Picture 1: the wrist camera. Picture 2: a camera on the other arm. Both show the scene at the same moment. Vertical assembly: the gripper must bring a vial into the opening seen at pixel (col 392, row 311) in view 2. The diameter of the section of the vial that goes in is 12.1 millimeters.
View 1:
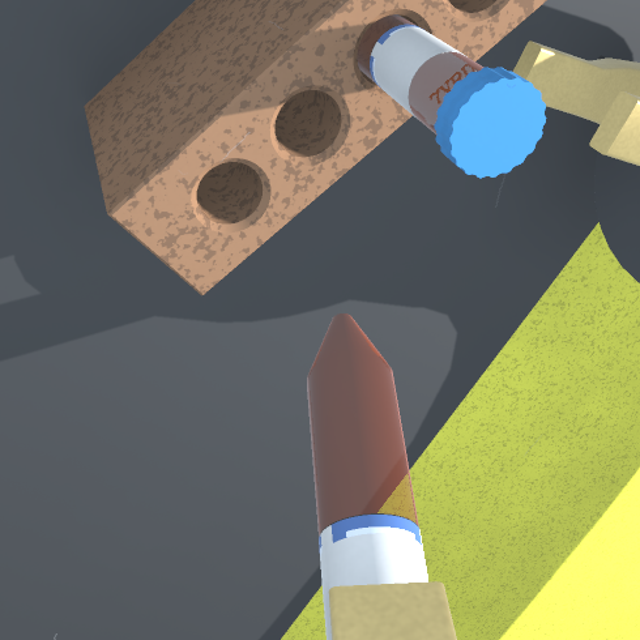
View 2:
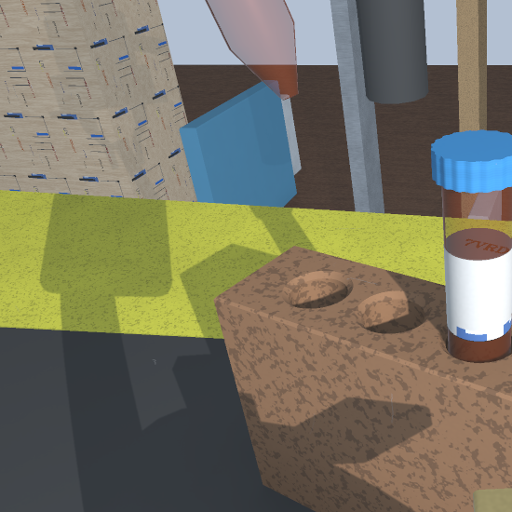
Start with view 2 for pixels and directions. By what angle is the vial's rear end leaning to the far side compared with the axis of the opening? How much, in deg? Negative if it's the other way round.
10

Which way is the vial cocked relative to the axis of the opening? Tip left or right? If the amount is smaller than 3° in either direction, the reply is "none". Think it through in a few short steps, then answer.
Tip at (290, 97)
10 mm back along its center line: (264, 41)
If it were straight, that would be at (280, 37)
The difference has a component of 17.6 px left
At about 5.96 px/mm, that's 17.6 / 5.96 = 3.0 mm
Its rear end leans asin(3.0 / 10) = 17° that way, so its tip points right
Answer: Right

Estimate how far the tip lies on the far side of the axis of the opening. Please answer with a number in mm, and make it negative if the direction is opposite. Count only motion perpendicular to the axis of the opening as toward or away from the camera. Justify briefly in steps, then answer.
View 2: tip at (290, 97), opening at (392, 311)
View 1: tip at (342, 319), opening at (310, 126)
Let g be the gap along the axis, d the offset away from view 2's camera, and s the offset to the right in view 2
s ≈ -14.1 mm
In view 2 it looks 39.5 mm out along the axis: 0.83 g + 0.56 d + 0.04 s = 39.5
In view 1 it looks 24.4 mm out along the axis: 0.47 g - 0.68 d - 0.56 s = 24.4
Solving: g = 44.1 mm, d = 6.2 mm
Answer: 6.2
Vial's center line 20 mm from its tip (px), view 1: (356, 436)
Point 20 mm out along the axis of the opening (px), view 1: (347, 170)
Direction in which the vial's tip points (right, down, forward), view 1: [-0.03, -0.75, 0.66]
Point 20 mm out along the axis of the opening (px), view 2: (384, 224)
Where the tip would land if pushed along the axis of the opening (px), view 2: (323, 304)
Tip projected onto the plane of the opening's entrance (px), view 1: (265, 193)
